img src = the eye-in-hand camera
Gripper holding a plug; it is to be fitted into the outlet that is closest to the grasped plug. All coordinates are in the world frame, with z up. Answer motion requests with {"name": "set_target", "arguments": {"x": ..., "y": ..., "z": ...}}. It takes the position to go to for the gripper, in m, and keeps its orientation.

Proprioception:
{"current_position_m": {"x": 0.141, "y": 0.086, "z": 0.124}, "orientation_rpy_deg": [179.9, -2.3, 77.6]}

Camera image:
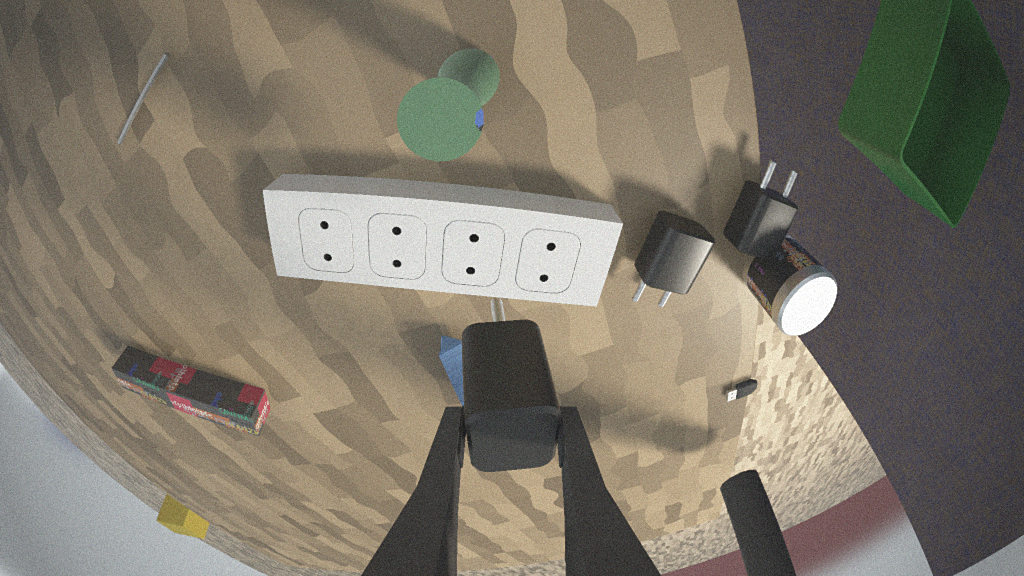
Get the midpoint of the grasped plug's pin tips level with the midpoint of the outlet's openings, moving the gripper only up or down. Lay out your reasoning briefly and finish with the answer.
Now at {"x": 0.141, "y": 0.086, "z": 0.124}
Move by {"x": 0.000, "y": 0.000, "z": -0.055}
x: 0.141 + 0.000 = 0.141
y: 0.086 + 0.000 = 0.086
z: 0.124 - 0.055 = 0.069
Final answer: {"name": "set_target", "arguments": {"x": 0.141, "y": 0.086, "z": 0.069}}
